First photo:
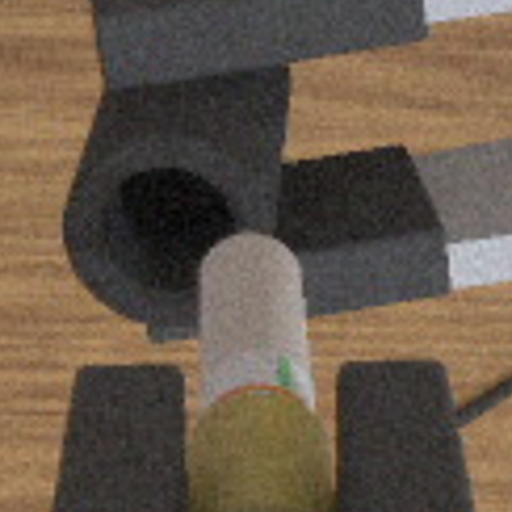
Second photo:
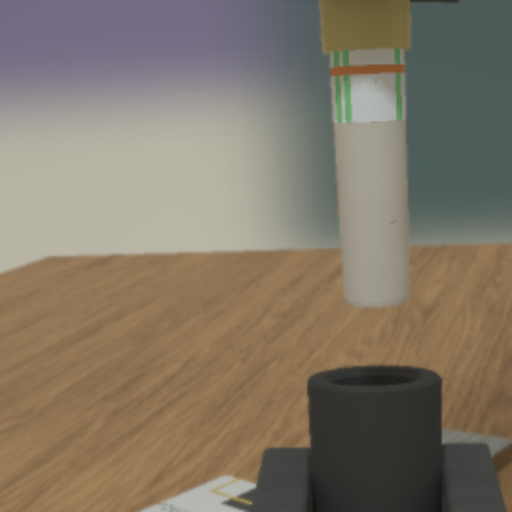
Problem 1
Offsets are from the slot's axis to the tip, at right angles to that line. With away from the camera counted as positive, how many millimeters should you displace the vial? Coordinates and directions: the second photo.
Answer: 8.1 mm
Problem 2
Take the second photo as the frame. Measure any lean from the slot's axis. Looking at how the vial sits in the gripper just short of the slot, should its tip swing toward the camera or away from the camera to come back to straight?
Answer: Its tip should swing 5° toward the camera.
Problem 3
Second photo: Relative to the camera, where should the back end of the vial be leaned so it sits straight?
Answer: Away from the camera
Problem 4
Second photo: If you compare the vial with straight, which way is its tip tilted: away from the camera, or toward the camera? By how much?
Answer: Away from the camera, 5 degrees
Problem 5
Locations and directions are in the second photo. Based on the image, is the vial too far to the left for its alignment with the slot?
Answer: No
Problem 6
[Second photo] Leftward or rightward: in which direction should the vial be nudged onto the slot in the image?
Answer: Leftward
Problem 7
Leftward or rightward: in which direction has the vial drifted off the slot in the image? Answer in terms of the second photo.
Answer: Rightward
